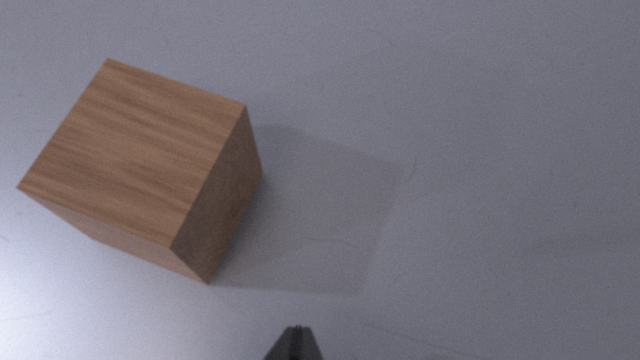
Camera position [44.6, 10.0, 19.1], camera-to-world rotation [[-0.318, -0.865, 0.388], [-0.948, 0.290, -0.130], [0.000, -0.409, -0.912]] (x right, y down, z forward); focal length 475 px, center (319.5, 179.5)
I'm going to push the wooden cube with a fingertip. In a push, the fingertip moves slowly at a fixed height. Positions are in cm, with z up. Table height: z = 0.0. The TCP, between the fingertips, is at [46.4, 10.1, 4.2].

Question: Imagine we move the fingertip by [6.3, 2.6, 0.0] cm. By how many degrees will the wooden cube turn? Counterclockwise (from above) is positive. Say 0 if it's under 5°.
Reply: 0
